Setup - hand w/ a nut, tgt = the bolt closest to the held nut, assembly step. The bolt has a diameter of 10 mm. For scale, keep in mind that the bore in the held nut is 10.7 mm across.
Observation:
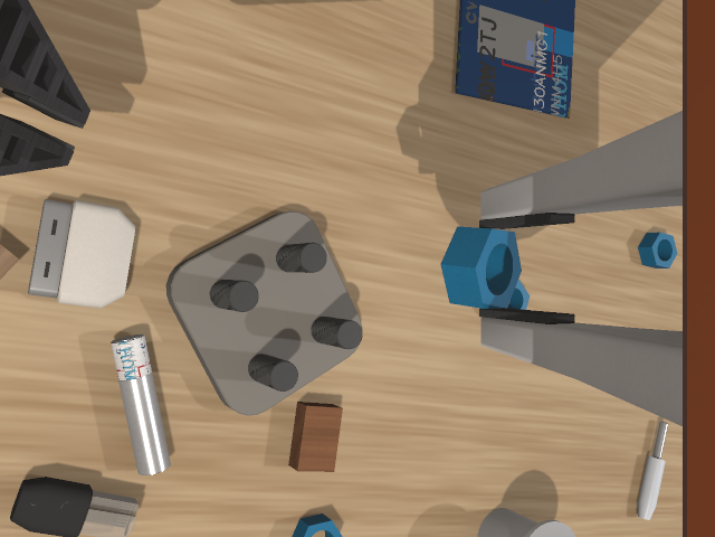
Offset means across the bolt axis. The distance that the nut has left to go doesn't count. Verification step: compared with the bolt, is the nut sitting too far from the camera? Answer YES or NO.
NO

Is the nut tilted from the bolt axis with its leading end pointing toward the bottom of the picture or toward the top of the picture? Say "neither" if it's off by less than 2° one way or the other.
up

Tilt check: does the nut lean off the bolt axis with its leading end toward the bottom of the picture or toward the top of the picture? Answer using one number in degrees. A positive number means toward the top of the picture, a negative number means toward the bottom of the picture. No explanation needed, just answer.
+6

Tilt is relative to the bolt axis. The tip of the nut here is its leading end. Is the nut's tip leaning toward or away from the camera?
It's leaning toward the camera.
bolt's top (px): x=313, y=257
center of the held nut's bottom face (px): x=464, y=265
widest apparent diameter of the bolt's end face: 30 px
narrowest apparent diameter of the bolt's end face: 27 px
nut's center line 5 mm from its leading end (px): x=484, y=267
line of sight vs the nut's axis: 57°
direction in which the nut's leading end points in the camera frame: [-0.74, -0.10, 0.66]
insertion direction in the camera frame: [-0.46, 0.00, 0.89]
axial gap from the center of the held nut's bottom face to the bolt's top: 84.5 mm
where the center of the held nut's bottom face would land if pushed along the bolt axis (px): x=307, y=266
